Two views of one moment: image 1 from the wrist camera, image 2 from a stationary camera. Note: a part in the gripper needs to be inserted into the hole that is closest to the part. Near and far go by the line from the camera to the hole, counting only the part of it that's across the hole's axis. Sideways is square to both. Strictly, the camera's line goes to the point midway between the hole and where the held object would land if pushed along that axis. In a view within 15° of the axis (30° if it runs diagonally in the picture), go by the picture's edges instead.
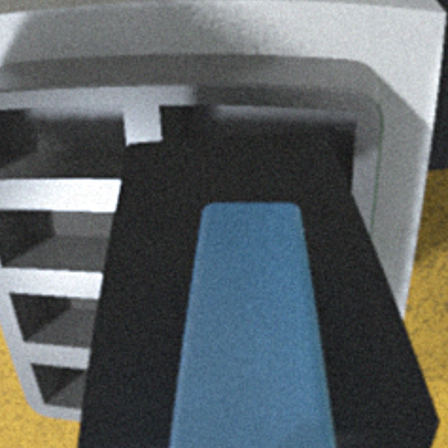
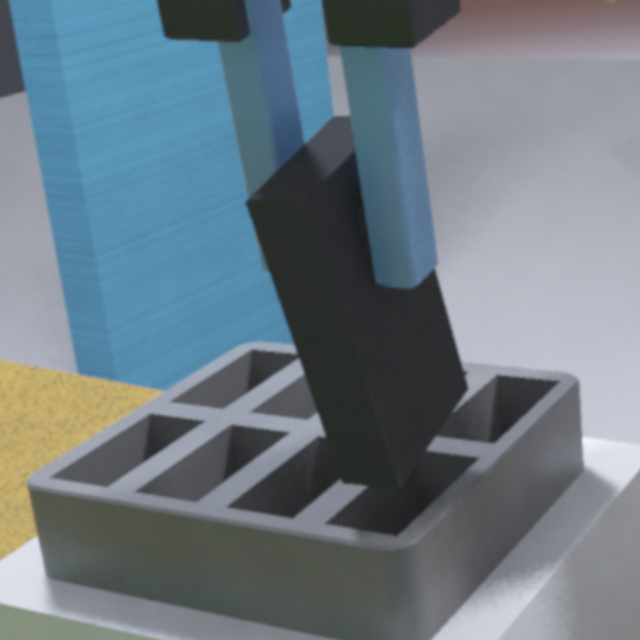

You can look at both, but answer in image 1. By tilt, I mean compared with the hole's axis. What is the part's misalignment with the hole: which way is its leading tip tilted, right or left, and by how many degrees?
Left, 14 degrees
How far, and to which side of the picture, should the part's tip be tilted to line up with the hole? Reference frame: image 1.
14° to the right
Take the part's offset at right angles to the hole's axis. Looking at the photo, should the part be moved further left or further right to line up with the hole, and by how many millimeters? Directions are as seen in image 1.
Further right, 4.1 mm
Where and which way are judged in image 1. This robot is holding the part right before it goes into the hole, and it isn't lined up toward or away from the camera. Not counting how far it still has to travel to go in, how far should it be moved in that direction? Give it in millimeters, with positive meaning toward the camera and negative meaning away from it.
+1.7 mm
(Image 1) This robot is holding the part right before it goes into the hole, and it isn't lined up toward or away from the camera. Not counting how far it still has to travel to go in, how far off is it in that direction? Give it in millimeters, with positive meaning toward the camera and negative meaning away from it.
-1.7 mm
